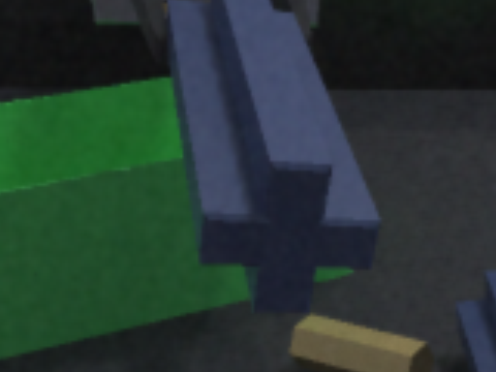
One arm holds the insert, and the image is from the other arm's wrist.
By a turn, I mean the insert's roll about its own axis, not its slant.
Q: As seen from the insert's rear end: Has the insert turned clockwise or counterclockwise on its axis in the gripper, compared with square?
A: Counterclockwise
